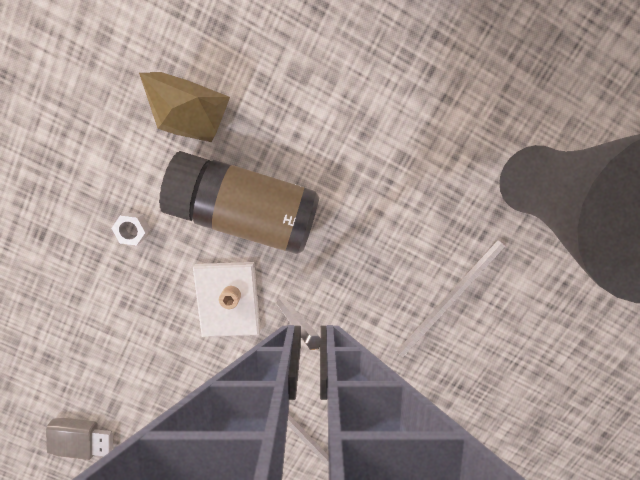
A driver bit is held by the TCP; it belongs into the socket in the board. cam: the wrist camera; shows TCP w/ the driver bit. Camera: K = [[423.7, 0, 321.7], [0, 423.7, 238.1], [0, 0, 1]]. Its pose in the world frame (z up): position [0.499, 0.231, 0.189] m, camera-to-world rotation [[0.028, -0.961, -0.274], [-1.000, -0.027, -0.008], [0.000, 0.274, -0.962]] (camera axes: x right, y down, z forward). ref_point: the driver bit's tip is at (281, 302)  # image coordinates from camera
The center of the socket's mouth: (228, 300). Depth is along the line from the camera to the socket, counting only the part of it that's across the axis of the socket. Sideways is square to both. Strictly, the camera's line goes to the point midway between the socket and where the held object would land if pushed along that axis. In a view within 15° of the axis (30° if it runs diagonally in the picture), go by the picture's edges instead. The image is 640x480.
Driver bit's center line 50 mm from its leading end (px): (300, 325)
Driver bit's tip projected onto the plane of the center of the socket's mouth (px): (282, 298)

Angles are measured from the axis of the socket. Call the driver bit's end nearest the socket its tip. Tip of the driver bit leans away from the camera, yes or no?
Yes

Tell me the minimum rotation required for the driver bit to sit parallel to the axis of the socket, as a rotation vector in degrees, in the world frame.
[-12, -16, 0]

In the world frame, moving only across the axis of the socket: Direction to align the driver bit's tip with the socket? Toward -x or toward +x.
-x

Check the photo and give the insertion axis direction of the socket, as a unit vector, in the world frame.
[0.00, 0.00, -1.00]

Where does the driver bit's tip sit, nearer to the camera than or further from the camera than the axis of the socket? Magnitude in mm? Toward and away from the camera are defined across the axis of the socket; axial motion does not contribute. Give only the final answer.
Nearer, 9.8 mm

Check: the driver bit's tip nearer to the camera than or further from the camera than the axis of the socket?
Nearer

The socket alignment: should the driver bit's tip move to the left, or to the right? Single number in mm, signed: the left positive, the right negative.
+22.4

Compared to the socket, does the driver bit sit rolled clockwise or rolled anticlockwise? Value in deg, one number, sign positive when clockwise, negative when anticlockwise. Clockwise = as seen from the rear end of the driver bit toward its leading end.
+2

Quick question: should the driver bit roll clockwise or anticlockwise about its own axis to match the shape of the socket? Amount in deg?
Anticlockwise, 2°

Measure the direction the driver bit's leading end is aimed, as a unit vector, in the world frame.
[-0.27, 0.21, -0.94]
